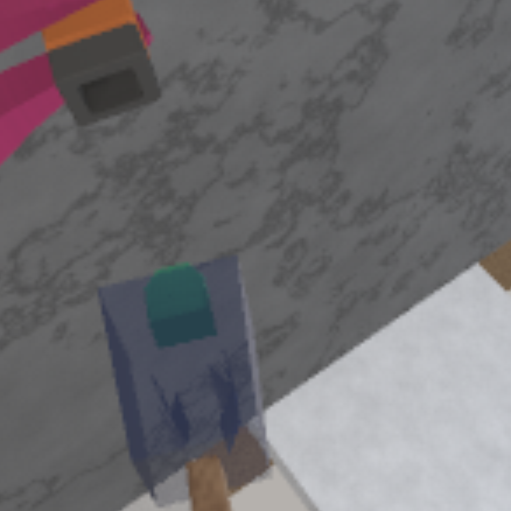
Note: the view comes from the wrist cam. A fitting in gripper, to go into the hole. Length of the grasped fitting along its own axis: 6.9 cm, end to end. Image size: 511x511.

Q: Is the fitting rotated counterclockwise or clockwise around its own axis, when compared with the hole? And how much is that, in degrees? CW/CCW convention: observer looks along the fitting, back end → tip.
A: Unclear from this view: probably between 28.0 degrees clockwise and 0.0 degrees. I'd look again from closer, or from another side.
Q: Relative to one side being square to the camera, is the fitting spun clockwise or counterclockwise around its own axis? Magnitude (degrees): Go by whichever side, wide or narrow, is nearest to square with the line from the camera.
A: Unclear from this view: probably between 5.0 degrees clockwise and 23.0 degrees counterclockwise. I'd look again from closer, or from another side.
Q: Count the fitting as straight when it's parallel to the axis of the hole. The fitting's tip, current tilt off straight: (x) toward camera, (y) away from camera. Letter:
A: y
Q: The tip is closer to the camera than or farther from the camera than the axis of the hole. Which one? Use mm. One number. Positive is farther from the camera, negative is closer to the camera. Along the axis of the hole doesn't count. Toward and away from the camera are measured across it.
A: -1.5
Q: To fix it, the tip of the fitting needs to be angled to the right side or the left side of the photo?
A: It needs to be angled to the left side.
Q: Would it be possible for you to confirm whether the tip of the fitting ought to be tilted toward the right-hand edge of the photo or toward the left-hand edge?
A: It ought to be tilted toward the left-hand edge.
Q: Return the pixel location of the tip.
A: [174, 274]
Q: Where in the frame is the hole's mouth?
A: [111, 91]
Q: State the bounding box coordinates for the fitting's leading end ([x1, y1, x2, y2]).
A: [155, 262, 193, 286]
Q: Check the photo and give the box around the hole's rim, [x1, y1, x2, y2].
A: [75, 66, 145, 116]
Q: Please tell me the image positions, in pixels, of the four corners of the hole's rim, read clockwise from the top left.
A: [75, 86], [132, 66], [145, 96], [91, 116]
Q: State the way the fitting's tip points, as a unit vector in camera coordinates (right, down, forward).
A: [-0.23, -0.71, 0.67]
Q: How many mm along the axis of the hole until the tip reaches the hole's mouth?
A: 34.6 mm
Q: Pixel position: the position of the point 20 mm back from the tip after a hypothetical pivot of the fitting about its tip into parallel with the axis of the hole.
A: [216, 410]
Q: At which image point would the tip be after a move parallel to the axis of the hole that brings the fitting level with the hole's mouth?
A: [117, 84]
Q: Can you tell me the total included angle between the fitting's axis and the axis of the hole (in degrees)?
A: 9.7
